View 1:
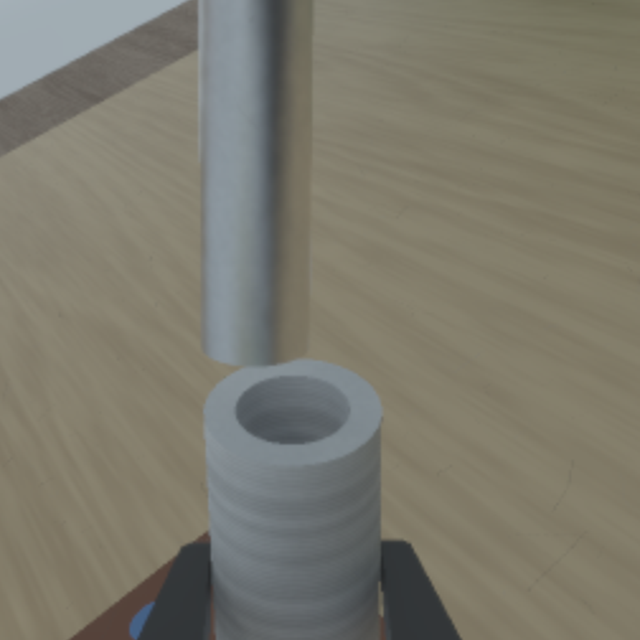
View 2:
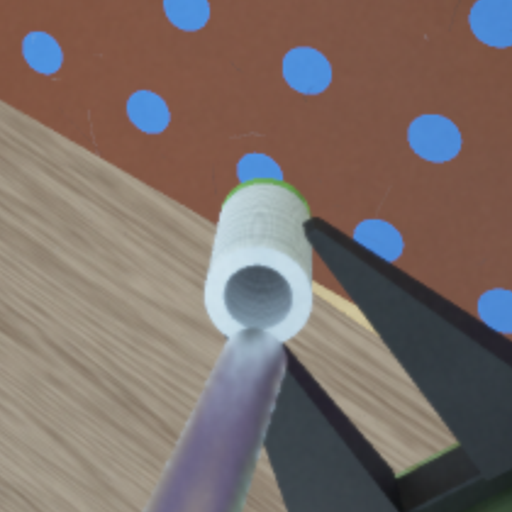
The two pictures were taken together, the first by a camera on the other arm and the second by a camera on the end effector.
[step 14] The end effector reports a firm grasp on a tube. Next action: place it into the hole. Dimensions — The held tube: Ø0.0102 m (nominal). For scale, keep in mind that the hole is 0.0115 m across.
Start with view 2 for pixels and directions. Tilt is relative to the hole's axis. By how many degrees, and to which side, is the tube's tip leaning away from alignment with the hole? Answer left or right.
5 degrees, right

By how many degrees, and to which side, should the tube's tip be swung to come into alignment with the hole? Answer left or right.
5 degrees, left

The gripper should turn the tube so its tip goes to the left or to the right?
So the tip goes to the left.

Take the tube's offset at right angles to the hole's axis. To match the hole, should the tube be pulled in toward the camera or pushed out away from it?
Pulled in

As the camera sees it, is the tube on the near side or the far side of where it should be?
the far side

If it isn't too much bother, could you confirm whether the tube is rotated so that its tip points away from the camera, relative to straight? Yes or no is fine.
Yes

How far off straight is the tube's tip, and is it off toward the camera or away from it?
9°, away from the camera
